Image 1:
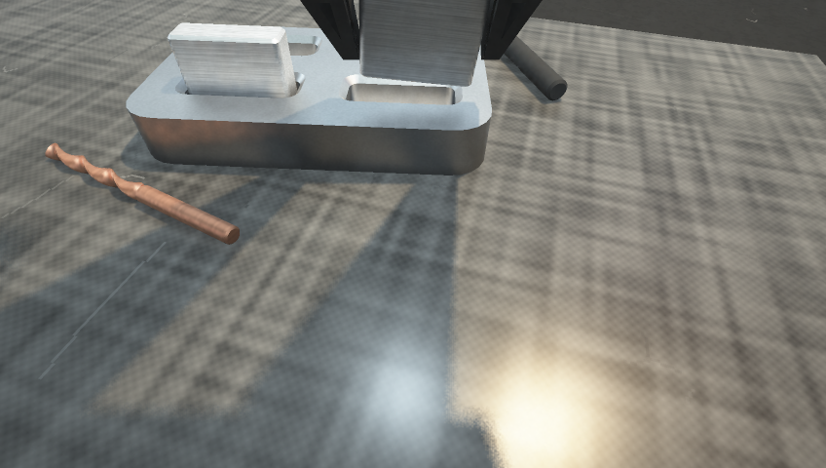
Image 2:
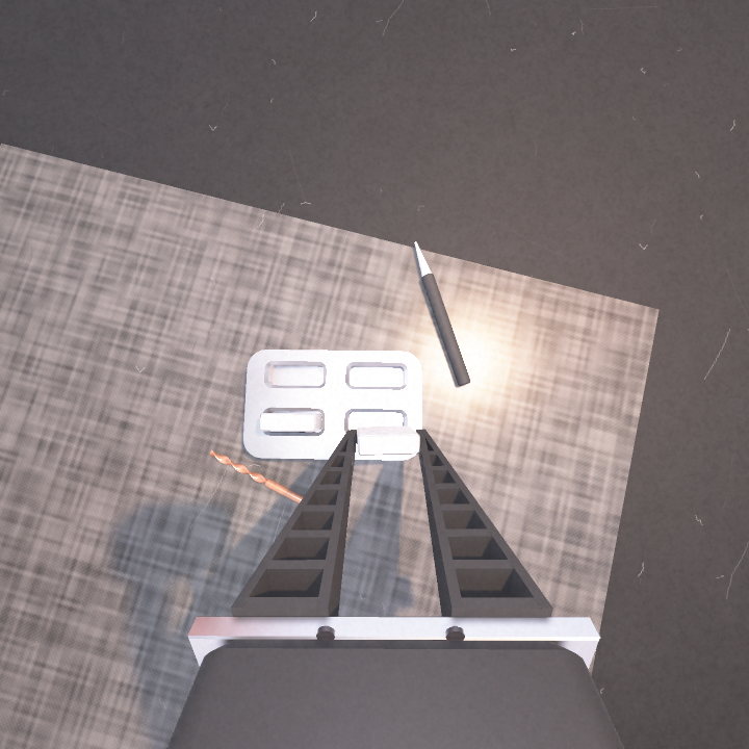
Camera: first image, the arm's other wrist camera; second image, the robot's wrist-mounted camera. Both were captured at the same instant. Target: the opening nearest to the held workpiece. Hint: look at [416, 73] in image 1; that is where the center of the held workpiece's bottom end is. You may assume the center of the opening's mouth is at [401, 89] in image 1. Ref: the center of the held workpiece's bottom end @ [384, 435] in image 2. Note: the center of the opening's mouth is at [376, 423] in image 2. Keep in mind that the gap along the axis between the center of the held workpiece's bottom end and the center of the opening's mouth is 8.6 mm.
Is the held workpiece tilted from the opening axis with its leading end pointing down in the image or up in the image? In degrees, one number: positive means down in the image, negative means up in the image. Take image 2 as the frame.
-7
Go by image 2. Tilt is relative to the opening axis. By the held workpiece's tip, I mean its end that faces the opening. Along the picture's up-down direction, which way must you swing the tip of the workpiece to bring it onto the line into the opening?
Downward
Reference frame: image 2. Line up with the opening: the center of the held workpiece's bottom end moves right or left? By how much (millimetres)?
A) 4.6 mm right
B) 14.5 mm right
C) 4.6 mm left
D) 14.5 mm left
C
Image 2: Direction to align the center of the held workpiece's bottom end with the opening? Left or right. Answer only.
left
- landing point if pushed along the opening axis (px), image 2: [383, 434]
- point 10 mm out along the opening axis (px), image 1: [401, 57]
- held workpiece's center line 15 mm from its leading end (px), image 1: [421, 21]
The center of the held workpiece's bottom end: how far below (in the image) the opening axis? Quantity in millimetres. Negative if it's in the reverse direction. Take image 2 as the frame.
6.6
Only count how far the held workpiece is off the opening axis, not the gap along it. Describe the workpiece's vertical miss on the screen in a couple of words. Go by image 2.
Too far down
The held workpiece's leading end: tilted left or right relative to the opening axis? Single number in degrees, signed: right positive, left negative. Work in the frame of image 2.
-5
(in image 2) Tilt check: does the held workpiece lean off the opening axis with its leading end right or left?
left
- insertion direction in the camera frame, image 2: [0.00, 0.11, 0.99]
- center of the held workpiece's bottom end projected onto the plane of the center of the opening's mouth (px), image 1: [415, 100]
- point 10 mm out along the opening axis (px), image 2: [376, 423]
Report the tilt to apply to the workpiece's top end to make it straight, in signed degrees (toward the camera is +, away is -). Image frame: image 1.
-8°
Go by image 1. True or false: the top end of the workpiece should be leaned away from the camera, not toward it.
True
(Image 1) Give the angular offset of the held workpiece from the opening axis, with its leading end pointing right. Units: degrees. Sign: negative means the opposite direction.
-4
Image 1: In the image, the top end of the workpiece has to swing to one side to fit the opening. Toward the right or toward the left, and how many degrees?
Toward the left, 4°
